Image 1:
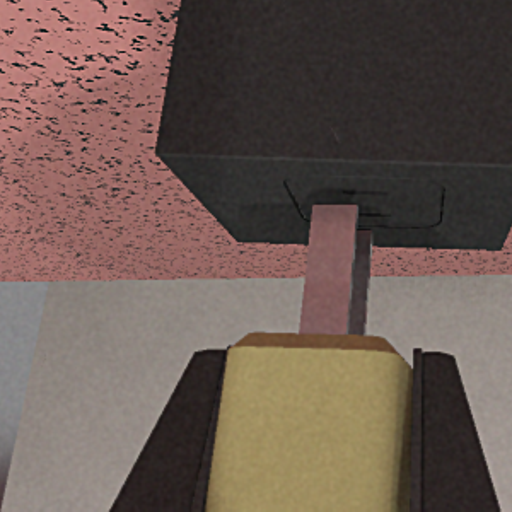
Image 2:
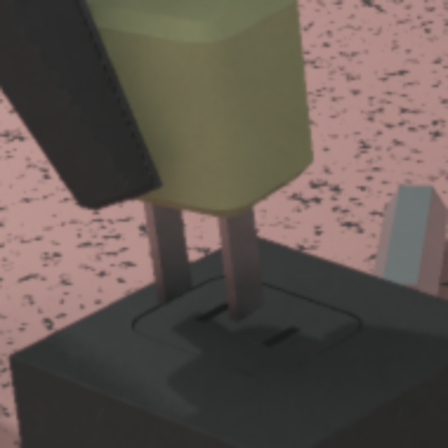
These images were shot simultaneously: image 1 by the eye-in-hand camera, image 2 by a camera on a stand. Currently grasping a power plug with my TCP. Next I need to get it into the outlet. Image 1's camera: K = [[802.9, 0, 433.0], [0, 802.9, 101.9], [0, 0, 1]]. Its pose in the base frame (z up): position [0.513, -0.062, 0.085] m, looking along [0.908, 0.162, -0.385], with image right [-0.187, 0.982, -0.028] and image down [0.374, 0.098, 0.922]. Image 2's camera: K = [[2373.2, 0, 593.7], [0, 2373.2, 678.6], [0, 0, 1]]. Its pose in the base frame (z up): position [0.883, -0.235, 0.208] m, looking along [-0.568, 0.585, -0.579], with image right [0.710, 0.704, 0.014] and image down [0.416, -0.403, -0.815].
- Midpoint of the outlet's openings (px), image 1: (368, 204)
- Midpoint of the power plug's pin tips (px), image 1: (344, 217)
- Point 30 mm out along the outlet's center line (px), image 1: (355, 412)
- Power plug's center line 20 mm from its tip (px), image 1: (332, 356)
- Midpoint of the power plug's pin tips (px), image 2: (211, 305)
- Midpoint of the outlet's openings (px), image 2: (247, 324)
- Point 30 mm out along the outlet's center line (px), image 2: (232, 125)
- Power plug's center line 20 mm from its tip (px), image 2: (194, 173)
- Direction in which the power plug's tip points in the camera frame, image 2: [0.03, 0.82, 0.57]
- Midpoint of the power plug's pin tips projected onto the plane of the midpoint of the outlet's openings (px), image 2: (213, 325)
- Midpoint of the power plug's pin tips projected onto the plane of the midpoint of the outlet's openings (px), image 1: (346, 197)

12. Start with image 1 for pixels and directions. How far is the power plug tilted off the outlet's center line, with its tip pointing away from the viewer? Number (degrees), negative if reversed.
2.3

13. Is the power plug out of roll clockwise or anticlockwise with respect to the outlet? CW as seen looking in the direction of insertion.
Anticlockwise

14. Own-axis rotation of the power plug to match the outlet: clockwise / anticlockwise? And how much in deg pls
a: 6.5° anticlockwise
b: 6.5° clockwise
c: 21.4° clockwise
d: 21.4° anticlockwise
b

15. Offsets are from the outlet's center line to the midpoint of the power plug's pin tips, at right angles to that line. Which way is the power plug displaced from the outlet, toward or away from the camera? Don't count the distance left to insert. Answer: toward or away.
toward

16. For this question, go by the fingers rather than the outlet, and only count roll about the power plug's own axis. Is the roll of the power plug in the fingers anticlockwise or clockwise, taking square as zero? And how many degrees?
6.5° anticlockwise
